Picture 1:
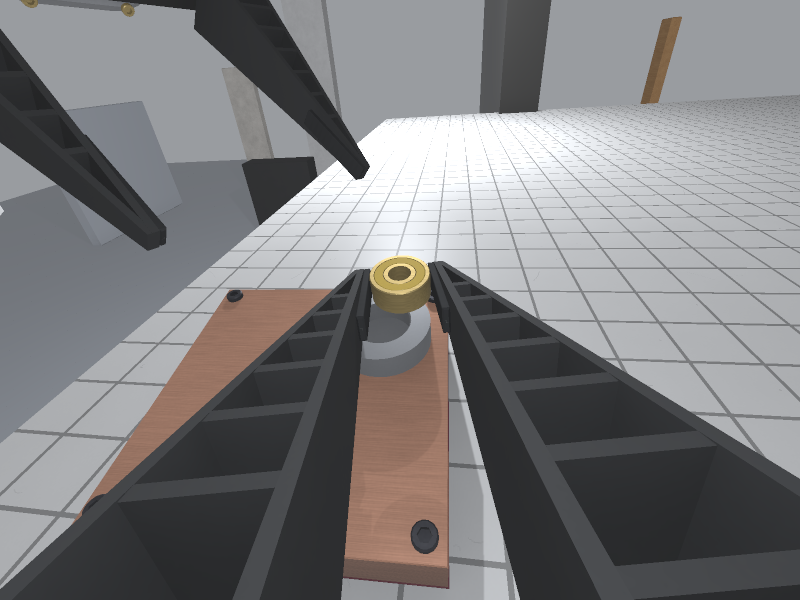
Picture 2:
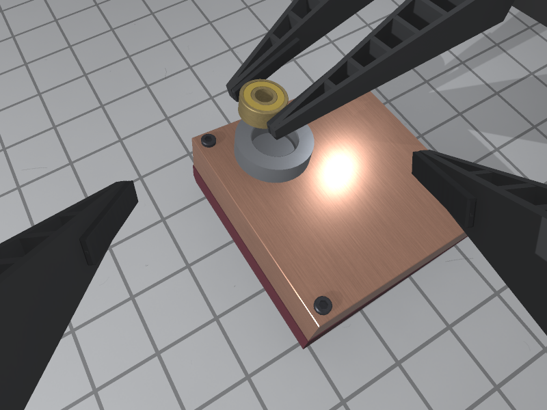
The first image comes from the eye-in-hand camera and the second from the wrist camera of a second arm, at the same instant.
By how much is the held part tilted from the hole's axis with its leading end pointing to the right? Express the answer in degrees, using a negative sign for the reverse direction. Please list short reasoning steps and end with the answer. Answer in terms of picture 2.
Leading end at (261, 110)
10 mm back along its center line: (264, 92)
If it were straight, that would be at (264, 92)
The difference has a component of 0.4 px to the right
At about 2.56 px/mm, that's 0.4 / 2.56 = 0.2 mm
Its rear end leans asin(0.2 / 10) = 1° that way, so its leading end points to the left
Answer: -1

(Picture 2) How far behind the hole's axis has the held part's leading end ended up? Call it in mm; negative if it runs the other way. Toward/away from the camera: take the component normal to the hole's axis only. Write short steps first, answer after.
Picture 2: leading end at (261, 110), hole at (275, 137)
Picture 1: leading end at (401, 292), hole at (381, 320)
Let g be the gap along the axis, d the offset away from picture 2's camera, and s the offset to the right in picture 2
s ≈ -7.3 mm
In picture 2 it looks 9.6 mm out along the axis: 0.66 g + 0.75 d + 0.02 s = 9.6
In picture 1 it looks 8.1 mm out along the axis: 0.71 g - 0.57 d - 0.42 s = 8.1
Solving: g = 10.3 mm, d = 4.0 mm
Answer: 4.0

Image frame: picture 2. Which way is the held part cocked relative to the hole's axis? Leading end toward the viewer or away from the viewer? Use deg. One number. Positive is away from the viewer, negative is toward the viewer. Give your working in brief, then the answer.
If it were straight, the held part would be seen about 45° from end-on
It's seen about 46° from end-on
Its rear end leans 46 - 45 = 1° away from the viewer, so its leading end points toward the viewer
Answer: -1

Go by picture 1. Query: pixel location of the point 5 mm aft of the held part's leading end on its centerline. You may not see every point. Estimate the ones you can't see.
(400, 281)

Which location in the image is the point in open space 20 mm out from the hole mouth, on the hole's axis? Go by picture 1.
(373, 275)

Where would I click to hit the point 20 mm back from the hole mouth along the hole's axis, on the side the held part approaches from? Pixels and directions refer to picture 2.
(281, 103)

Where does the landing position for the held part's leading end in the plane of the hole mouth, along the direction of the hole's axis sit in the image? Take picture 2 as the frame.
(259, 127)

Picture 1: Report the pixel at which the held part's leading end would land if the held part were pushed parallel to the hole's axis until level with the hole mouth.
(403, 314)
